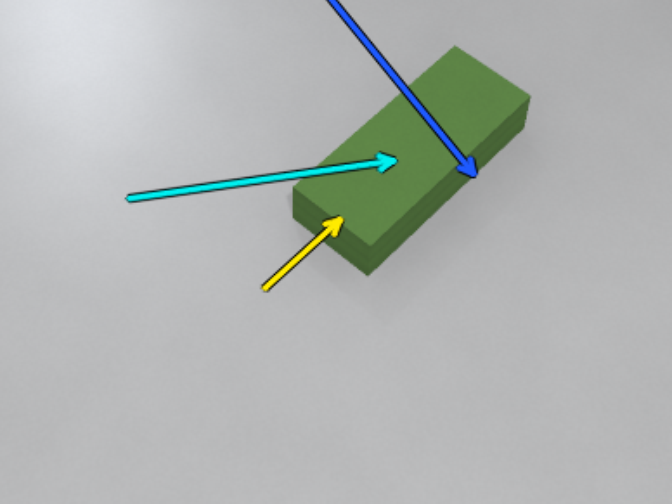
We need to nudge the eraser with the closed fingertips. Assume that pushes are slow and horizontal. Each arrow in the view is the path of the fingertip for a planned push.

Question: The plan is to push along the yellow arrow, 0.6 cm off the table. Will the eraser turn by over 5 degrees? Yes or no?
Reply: No
